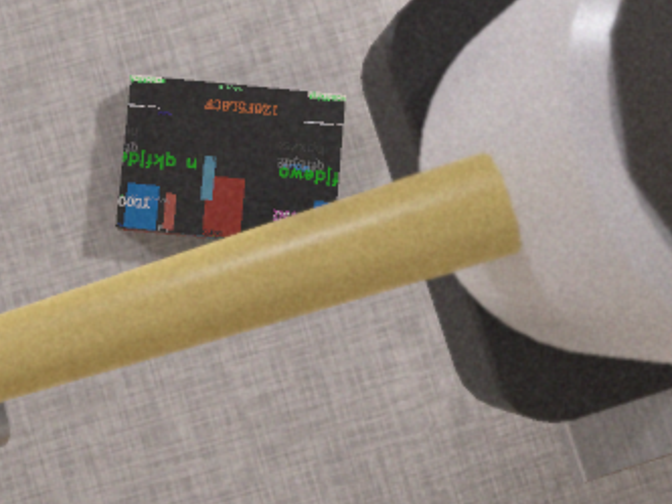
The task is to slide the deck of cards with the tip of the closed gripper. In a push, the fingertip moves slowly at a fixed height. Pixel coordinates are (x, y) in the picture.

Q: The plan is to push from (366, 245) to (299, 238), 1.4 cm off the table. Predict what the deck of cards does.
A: It slides, and turns clockwise by about 15° (seen from above).
